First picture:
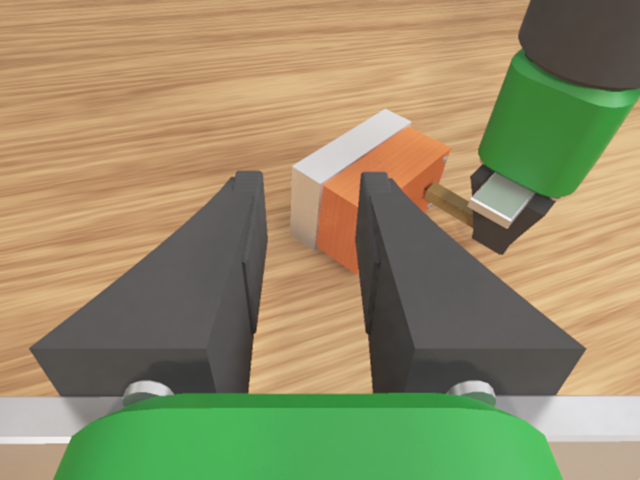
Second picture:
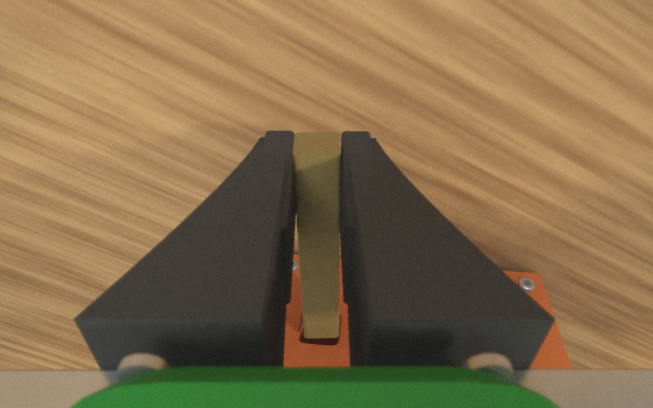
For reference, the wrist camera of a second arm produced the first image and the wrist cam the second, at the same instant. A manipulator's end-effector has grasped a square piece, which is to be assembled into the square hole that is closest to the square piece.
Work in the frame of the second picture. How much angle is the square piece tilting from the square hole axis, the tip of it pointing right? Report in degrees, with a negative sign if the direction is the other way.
1
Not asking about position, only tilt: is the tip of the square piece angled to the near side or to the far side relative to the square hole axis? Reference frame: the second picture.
near side
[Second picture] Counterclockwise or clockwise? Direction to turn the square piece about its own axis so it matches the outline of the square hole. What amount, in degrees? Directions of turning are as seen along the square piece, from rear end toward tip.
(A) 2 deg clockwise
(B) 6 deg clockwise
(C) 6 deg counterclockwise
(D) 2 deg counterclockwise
B
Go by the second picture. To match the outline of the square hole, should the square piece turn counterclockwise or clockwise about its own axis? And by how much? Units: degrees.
clockwise, 6 deg
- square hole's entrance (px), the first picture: (427, 189)
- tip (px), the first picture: (429, 190)
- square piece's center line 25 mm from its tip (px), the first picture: (464, 211)
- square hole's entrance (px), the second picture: (320, 326)
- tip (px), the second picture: (321, 323)
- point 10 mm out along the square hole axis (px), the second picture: (320, 303)
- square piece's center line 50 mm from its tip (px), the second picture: (317, 169)
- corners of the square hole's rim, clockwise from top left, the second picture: (303, 309), (340, 312), (337, 345), (298, 341)
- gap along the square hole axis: 1.7 mm
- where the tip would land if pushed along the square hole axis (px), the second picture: (321, 327)
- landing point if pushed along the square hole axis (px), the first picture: (427, 189)
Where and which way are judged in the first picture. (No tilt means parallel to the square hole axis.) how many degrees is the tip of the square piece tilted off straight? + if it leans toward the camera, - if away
+4°
